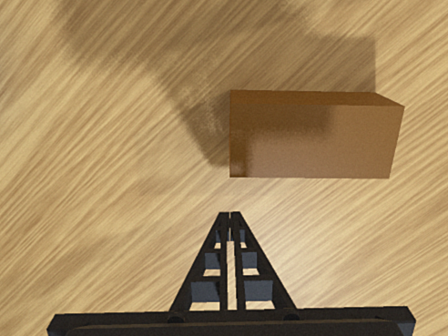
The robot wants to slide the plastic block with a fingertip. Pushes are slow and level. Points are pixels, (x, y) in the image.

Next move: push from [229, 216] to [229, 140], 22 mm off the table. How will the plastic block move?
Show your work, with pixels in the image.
In the image, it goes mostly up.
The center of mass is at [306, 132]. Projected to the push's height, it's at [310, 138].
The push's line passes left of the center of mass.
Pushing up, left of the center of mass, turns it clockwise.
Answer: It slides, and turns clockwise by about 20° (seen from above).
